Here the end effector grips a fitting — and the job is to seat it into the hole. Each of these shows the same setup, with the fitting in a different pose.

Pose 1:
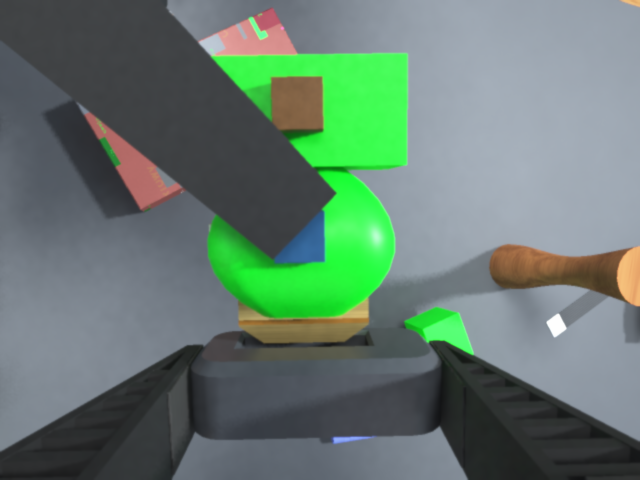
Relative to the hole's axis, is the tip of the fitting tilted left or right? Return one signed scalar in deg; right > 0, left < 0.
0
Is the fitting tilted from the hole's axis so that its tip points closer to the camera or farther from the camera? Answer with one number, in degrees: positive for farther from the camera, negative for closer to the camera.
0
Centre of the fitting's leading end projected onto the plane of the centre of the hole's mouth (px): (304, 338)

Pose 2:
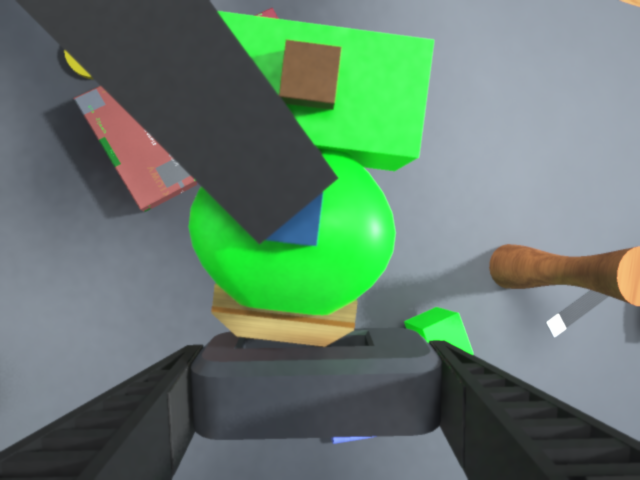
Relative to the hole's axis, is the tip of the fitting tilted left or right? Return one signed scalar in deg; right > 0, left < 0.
-8
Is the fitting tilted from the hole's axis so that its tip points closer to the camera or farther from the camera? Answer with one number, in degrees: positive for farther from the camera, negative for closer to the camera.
-3
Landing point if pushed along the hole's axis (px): (282, 354)

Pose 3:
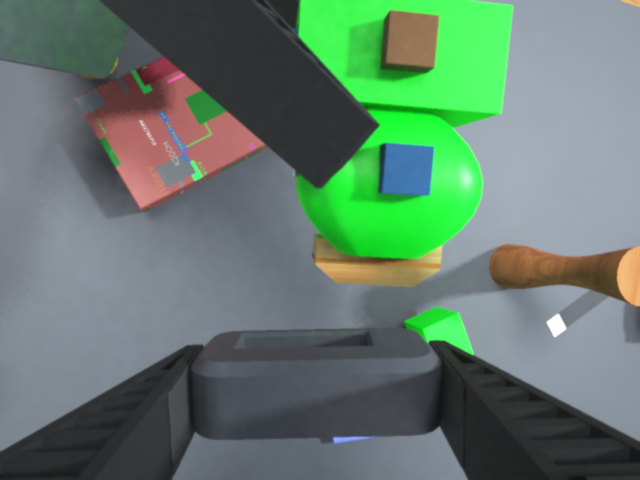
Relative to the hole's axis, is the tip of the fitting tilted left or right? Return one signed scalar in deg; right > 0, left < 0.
-5
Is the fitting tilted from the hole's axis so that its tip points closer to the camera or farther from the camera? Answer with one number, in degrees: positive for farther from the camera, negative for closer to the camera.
0
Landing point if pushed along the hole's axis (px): (373, 333)

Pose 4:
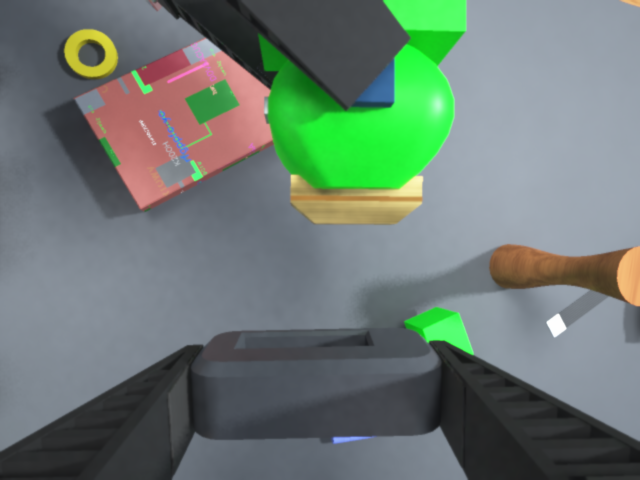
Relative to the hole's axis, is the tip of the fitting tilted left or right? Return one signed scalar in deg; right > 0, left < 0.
-1
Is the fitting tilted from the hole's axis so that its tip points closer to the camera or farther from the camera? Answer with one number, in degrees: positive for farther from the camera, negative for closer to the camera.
-7
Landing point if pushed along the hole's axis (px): (355, 337)

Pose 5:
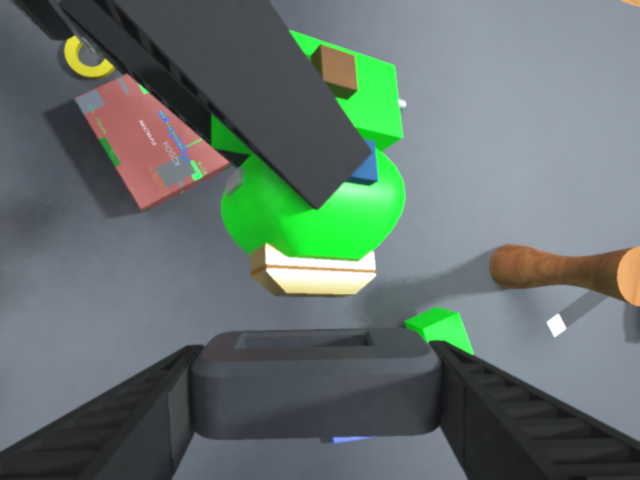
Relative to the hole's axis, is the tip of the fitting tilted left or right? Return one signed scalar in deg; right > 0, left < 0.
2
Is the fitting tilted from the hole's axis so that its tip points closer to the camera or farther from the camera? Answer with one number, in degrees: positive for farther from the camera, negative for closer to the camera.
-21
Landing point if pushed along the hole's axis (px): (317, 336)

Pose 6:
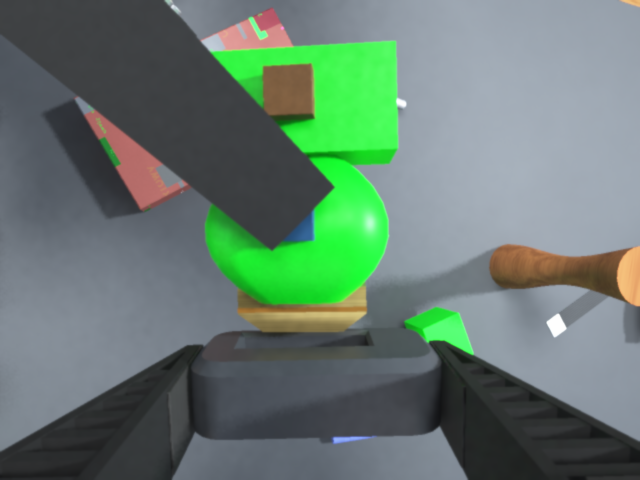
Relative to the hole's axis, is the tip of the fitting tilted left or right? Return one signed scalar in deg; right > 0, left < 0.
0
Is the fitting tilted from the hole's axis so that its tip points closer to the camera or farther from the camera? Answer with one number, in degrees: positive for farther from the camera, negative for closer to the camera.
-4
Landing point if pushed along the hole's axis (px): (304, 338)

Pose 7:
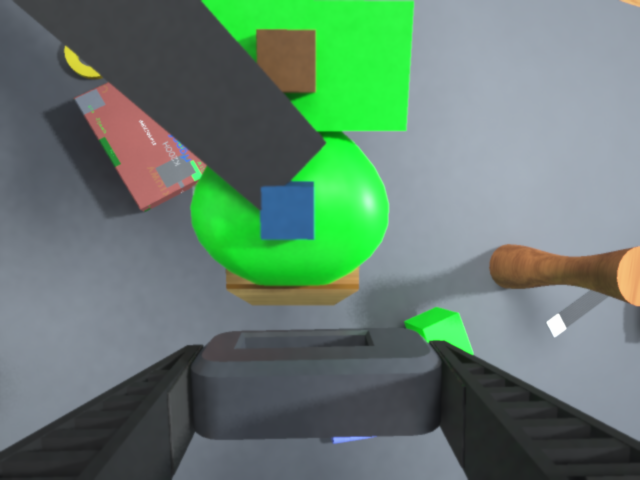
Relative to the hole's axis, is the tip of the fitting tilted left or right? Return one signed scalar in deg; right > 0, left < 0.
-1
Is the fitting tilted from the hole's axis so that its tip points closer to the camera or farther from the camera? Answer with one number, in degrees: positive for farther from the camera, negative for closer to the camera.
11
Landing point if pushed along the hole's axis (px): (294, 339)

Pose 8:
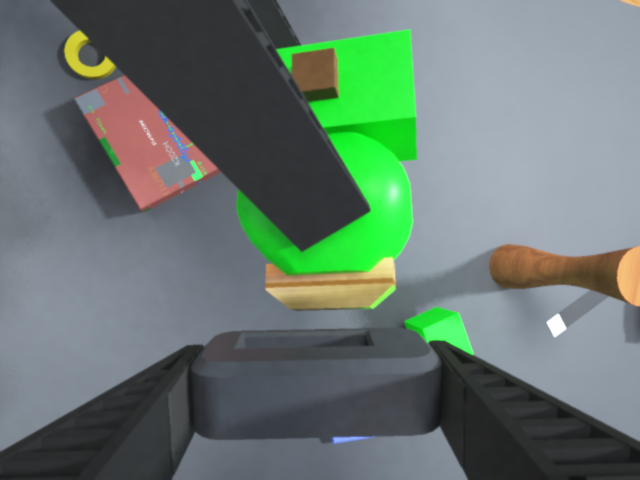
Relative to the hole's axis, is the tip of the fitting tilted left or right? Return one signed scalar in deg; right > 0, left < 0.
0
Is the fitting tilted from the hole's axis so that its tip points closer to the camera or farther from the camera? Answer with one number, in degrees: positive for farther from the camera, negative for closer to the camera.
-19
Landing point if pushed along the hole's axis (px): (332, 340)
